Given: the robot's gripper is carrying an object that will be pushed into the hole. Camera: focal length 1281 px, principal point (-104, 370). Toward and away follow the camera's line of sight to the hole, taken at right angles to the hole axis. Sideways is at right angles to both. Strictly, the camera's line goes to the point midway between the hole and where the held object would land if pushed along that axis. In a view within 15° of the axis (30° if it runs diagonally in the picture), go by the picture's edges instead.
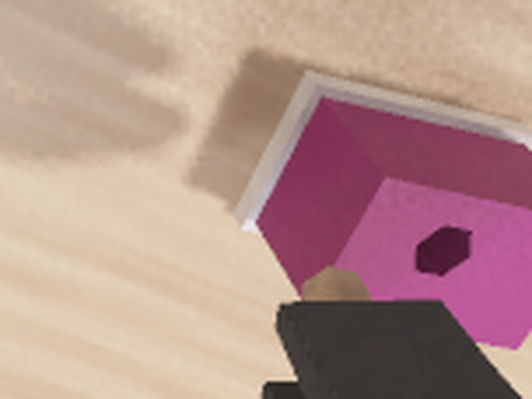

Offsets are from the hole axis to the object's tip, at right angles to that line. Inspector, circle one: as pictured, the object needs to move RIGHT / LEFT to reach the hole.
Right
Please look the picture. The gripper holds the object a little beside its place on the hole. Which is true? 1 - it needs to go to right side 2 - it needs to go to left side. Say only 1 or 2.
1
